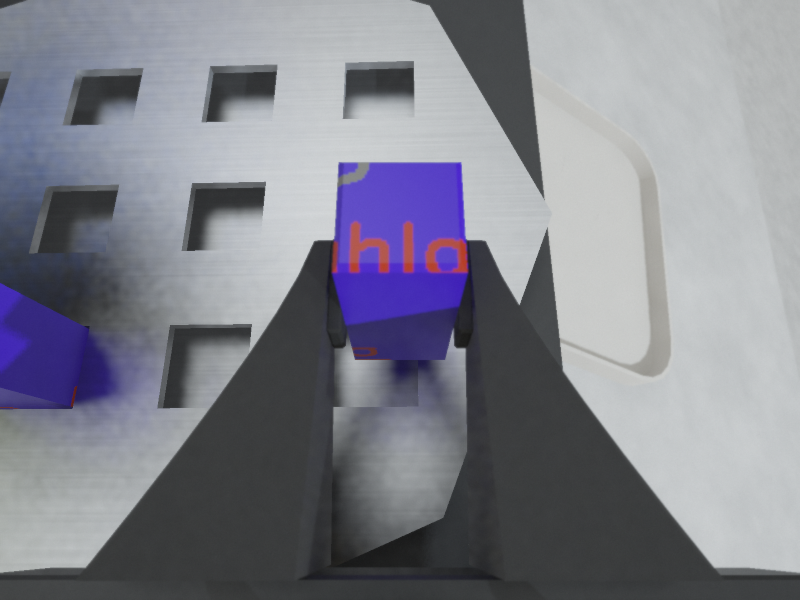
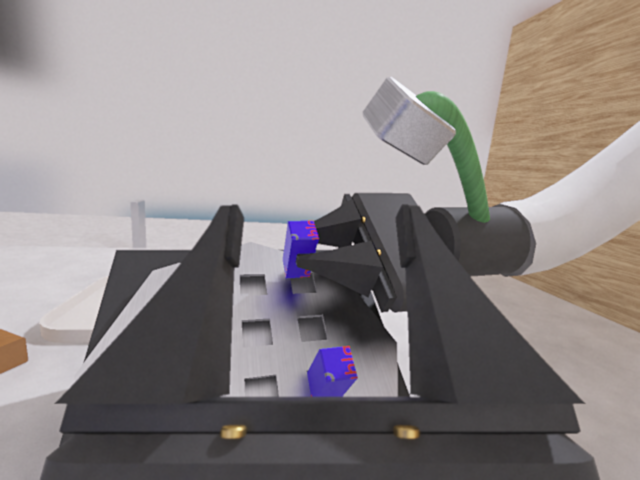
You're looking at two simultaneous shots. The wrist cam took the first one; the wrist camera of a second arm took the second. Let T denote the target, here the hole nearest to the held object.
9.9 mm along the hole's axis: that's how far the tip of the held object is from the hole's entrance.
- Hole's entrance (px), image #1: (374, 363)
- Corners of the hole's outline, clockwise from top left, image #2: (289, 273), (312, 272), (317, 292), (292, 293)
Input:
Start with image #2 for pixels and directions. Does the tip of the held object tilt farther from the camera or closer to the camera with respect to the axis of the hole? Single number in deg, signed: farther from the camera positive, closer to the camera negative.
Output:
-0.5
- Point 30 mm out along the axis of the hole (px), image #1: (361, 321)
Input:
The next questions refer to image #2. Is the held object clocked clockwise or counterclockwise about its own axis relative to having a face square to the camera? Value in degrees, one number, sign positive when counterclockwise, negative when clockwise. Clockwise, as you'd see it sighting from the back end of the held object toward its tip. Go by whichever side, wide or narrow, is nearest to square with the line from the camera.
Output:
17.3
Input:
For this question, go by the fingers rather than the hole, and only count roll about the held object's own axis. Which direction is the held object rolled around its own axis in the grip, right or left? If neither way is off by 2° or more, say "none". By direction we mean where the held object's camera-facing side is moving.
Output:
none
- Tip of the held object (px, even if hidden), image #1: (399, 319)
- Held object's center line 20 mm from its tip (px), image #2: (299, 250)
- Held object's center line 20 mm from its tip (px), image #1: (399, 278)
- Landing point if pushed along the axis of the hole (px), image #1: (401, 333)
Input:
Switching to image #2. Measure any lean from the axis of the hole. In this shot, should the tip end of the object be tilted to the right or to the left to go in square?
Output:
It should be tilted to the left.
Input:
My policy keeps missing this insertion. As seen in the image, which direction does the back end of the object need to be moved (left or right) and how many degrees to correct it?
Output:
Right, 3.7 degrees
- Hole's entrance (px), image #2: (303, 282)
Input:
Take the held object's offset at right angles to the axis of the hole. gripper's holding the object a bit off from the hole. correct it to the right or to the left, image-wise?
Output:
to the right
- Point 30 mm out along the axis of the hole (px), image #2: (311, 257)
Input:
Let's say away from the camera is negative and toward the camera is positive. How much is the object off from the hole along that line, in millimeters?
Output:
-3 mm
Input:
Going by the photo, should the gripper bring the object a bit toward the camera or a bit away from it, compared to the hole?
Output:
A bit toward the camera, 3 mm.
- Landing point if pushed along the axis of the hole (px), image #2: (293, 276)
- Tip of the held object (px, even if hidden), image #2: (295, 268)
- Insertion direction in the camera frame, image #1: [0.03, 0.35, 0.94]
